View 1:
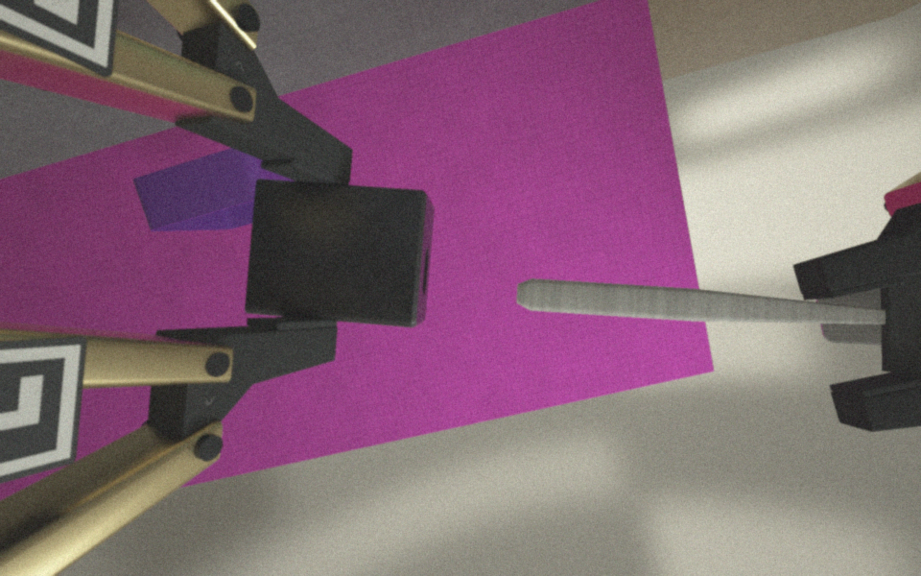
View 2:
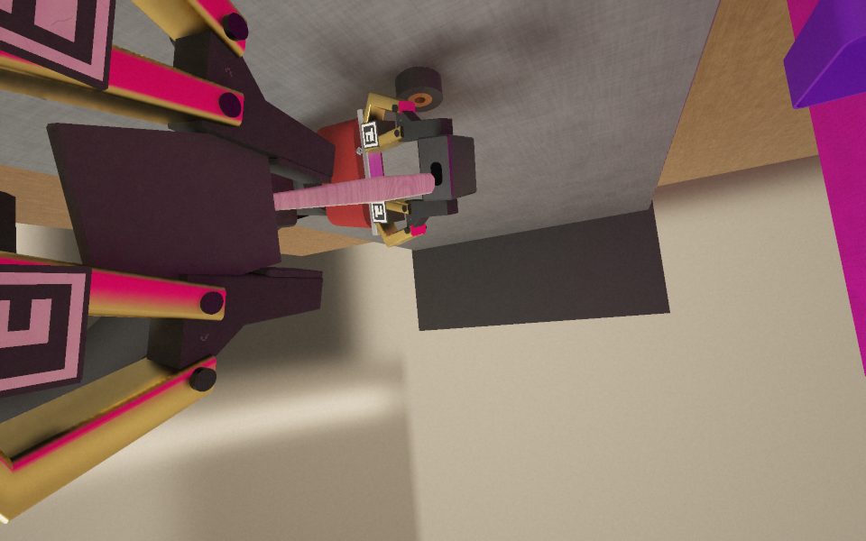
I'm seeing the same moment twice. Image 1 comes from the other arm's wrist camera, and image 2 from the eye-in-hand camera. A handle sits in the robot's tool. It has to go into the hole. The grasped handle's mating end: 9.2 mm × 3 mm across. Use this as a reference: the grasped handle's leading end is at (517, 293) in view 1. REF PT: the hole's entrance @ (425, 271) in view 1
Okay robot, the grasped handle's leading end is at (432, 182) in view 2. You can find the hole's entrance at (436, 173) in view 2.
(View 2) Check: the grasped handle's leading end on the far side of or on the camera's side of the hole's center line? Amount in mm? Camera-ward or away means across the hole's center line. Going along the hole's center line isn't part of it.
camera's side, 8.5 mm

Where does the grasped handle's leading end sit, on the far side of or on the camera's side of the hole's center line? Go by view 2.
camera's side

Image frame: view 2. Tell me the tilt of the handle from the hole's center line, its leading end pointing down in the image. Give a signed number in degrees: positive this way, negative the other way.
1
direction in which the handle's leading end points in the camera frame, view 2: [0.39, -0.25, 0.89]
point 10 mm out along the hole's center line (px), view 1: (462, 274)

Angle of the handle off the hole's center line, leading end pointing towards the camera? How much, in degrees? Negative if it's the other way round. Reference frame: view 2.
0

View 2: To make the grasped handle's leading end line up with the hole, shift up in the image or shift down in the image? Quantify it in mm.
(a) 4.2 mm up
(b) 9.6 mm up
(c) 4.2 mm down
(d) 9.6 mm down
a
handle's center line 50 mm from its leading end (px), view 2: (379, 189)
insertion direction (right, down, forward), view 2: [0.40, -0.27, 0.88]

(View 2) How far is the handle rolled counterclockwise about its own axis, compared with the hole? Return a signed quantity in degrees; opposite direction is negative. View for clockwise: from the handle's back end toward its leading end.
-4
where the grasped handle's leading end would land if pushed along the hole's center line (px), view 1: (428, 286)
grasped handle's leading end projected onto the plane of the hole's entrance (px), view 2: (451, 179)
